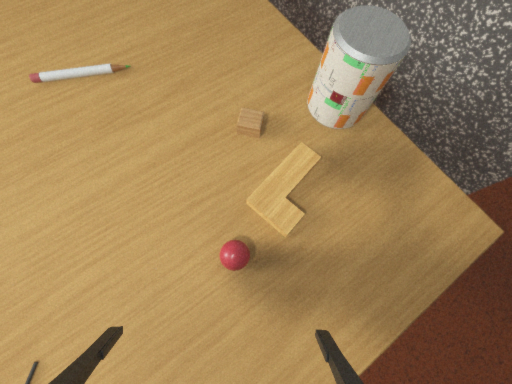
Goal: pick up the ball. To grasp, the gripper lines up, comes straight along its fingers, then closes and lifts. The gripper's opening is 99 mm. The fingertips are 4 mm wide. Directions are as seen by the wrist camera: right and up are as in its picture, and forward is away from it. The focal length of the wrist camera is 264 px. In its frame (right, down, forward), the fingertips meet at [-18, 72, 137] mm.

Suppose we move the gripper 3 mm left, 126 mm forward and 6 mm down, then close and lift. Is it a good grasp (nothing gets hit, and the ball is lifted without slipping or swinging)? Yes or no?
No

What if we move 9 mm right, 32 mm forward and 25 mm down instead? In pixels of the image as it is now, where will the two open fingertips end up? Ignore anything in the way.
[162, 342] and [317, 344]

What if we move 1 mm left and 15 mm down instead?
[120, 358] and [312, 360]
